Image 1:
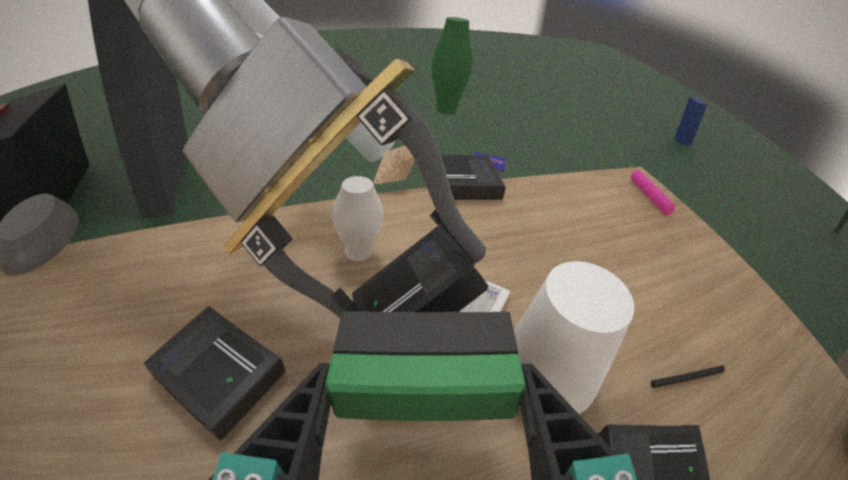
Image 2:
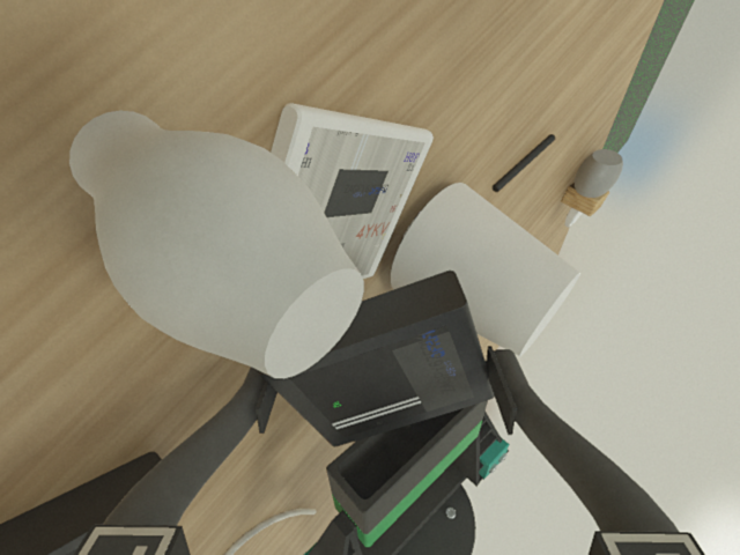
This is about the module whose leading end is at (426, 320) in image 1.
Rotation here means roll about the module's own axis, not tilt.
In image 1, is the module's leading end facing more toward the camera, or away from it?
Toward
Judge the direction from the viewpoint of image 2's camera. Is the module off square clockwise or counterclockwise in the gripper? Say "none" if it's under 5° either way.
Counterclockwise
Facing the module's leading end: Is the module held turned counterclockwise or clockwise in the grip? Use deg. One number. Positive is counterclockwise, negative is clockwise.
-10
